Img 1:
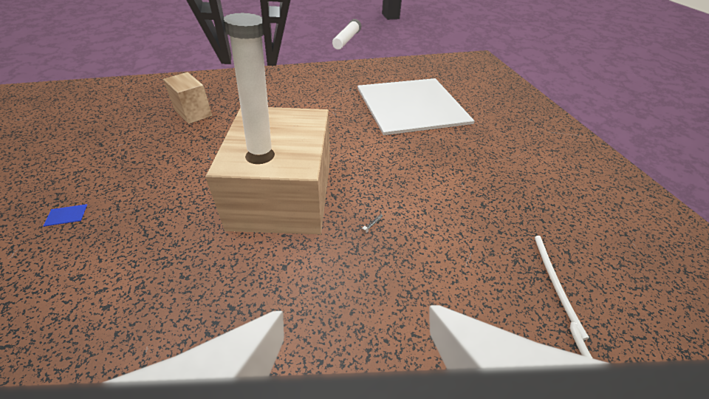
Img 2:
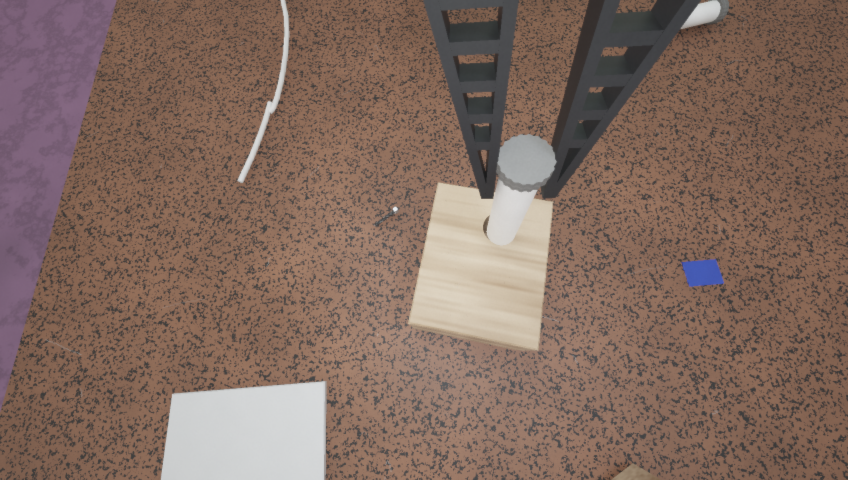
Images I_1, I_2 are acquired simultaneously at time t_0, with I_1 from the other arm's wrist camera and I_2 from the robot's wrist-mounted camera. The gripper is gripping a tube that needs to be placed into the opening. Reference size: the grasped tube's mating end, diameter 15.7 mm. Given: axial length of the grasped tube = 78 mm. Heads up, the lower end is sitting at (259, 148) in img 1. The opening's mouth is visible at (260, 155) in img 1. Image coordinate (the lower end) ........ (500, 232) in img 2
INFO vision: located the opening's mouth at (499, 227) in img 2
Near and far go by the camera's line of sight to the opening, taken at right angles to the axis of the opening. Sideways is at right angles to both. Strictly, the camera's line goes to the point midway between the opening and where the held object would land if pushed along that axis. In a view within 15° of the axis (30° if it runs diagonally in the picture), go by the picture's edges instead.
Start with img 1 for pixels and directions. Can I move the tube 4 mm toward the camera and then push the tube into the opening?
Not yet. Tilt the tube's top 4° left, pivoting on its lower end. Then make that move, and guide it straight in.
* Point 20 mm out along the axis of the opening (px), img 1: (254, 128)
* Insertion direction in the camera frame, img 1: [-0.03, 0.71, 0.70]
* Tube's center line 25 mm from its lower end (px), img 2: (506, 215)
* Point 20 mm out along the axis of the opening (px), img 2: (506, 214)
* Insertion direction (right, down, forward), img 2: [0.04, 0.30, 0.95]
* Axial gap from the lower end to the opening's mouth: 3 mm
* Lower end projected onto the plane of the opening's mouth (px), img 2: (499, 233)
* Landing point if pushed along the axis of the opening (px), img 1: (260, 152)
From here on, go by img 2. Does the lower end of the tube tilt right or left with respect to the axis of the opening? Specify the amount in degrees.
Right, 3°
